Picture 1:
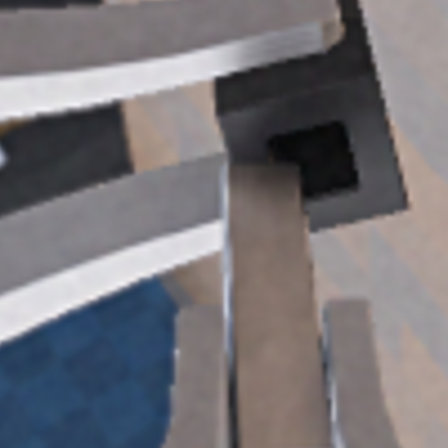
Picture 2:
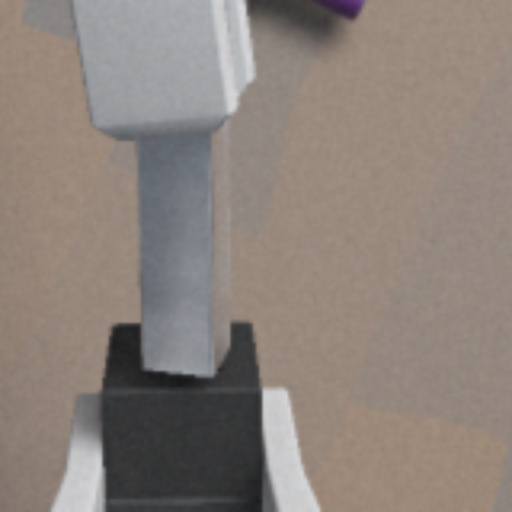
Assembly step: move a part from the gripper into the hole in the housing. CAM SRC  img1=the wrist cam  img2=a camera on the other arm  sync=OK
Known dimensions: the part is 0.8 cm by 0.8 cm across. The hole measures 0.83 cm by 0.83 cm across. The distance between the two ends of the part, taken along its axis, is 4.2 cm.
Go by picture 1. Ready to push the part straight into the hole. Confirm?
No. Roll the part 15° anticlockwise, as seen from its rear end. Shift the part 6.1 mm to the right and 1.5 mm toward the viewer. Then slide it straight in.
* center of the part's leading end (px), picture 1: [260, 196]
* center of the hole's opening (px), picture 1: [314, 163]
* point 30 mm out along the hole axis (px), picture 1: [342, 349]
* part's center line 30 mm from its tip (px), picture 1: [277, 392]
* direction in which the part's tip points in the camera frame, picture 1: [-0.05, -0.37, 0.93]
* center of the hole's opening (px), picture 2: [181, 353]
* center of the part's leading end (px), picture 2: [187, 356]
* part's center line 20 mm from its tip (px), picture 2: [184, 179]
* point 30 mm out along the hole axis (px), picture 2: [177, 98]
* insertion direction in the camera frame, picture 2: [0.01, 0.98, 0.21]
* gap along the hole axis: 2.7 mm
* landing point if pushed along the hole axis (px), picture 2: [187, 379]
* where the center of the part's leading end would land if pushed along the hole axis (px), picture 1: [258, 182]
